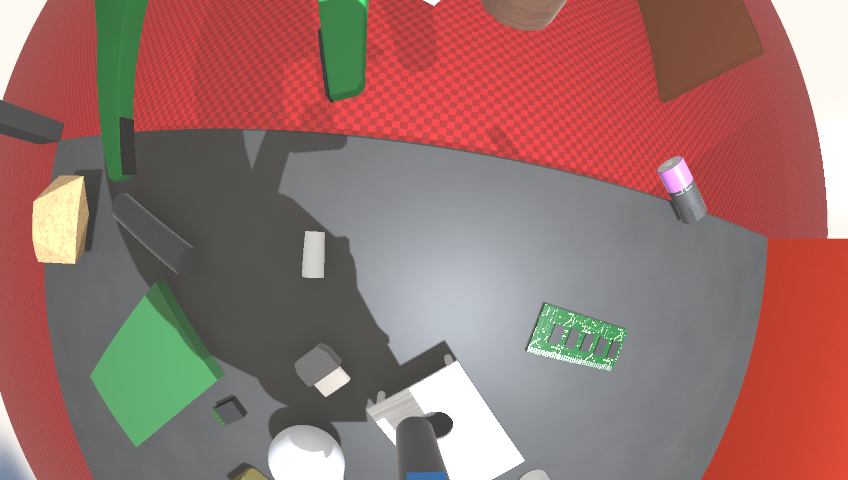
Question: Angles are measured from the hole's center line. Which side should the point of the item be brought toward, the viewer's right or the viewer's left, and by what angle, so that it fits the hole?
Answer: The viewer's right, 2.7°

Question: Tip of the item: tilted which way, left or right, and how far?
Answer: 2.7° to the left

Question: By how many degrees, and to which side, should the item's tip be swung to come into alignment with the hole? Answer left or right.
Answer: 2.7 degrees, right

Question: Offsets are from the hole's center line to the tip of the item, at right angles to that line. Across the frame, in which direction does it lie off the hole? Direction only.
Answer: left

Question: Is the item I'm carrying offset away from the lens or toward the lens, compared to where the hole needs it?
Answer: It's offset toward the lens.

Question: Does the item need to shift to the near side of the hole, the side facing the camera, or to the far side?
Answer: far

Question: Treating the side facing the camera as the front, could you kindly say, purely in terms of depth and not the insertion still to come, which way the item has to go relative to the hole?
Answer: Toward the back

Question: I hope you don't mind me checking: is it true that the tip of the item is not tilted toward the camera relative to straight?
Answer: Yes

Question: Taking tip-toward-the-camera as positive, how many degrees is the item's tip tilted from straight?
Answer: -10.1 degrees
